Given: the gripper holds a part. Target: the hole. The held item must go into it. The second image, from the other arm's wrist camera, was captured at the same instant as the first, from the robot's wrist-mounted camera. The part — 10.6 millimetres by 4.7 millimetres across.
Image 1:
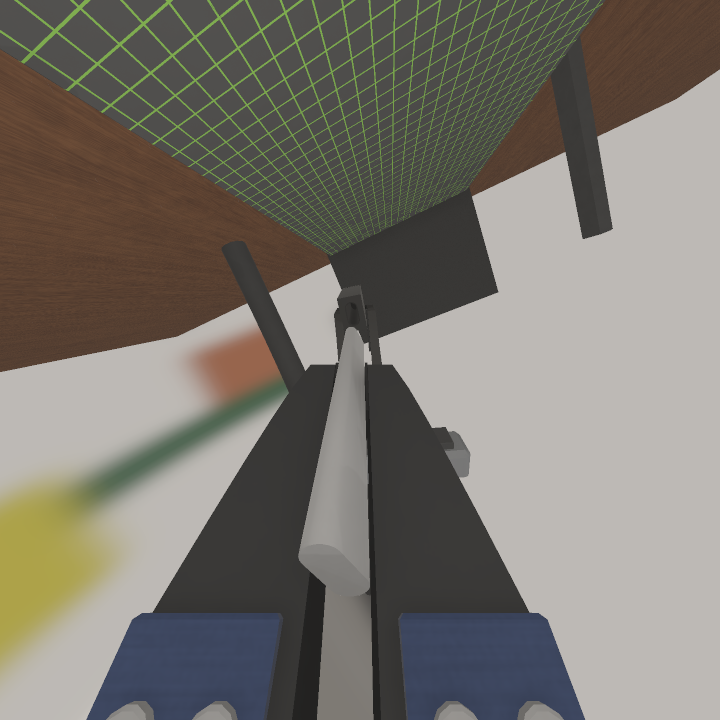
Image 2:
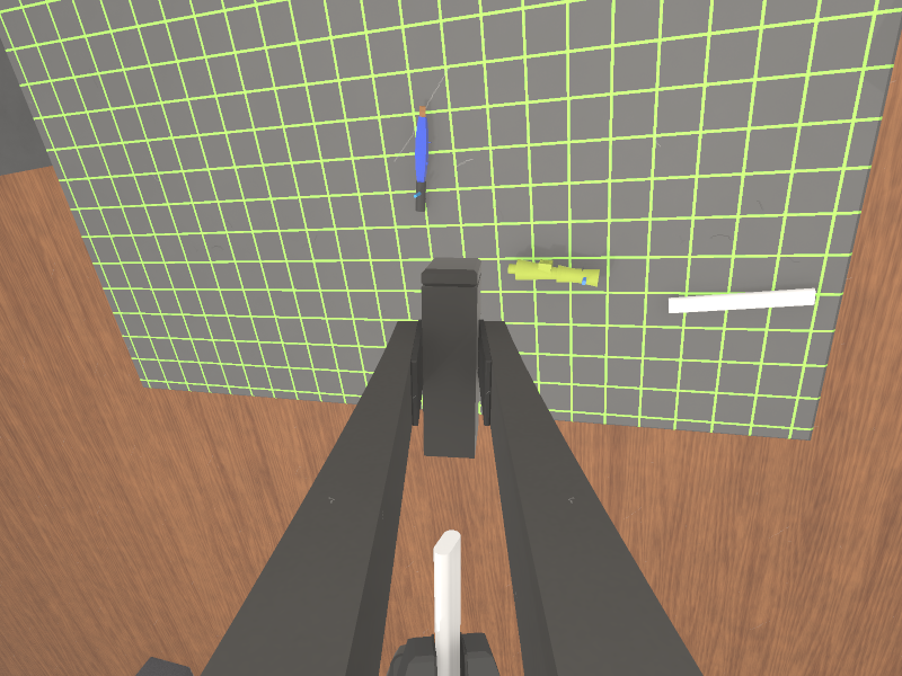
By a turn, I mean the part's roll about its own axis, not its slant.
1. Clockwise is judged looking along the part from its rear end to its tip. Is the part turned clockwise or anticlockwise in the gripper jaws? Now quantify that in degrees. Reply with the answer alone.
Anticlockwise, 29°
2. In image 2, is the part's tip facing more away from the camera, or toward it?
Toward
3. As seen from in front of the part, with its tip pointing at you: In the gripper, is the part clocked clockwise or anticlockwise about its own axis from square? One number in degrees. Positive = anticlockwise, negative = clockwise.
-29
